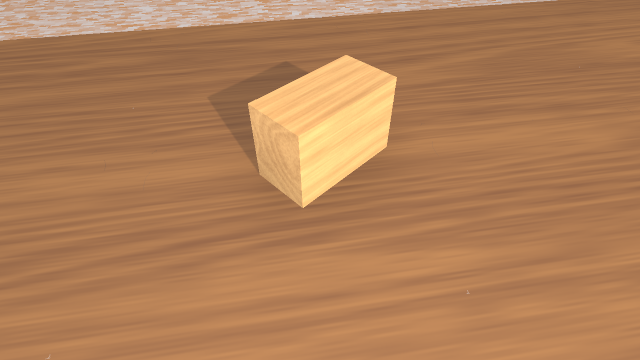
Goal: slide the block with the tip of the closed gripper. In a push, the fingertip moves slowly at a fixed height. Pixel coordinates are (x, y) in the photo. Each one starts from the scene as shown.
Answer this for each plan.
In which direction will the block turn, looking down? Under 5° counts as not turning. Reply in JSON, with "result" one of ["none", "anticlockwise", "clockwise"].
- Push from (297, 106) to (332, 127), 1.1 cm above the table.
{"result": "clockwise"}
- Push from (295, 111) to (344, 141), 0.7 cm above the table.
{"result": "clockwise"}
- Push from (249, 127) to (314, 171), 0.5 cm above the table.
{"result": "anticlockwise"}
